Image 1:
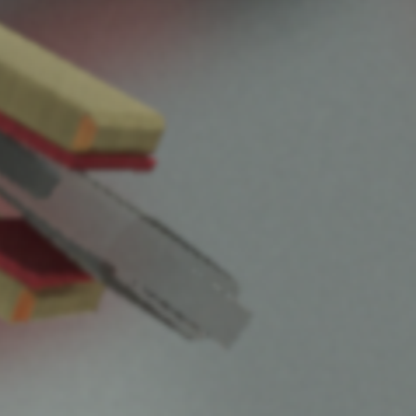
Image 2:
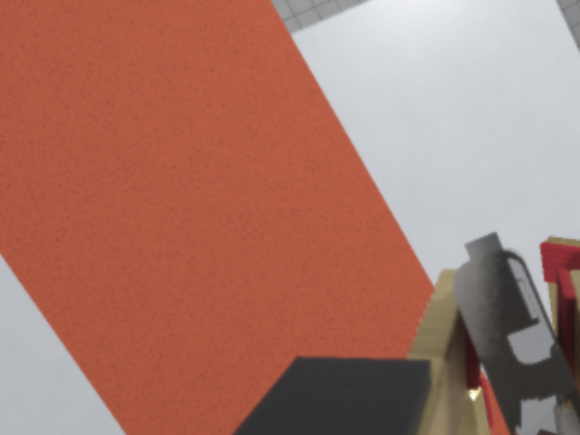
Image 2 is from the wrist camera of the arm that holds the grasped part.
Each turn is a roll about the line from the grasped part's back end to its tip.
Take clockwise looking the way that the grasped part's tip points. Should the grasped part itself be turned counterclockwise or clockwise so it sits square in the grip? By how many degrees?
22 deg clockwise
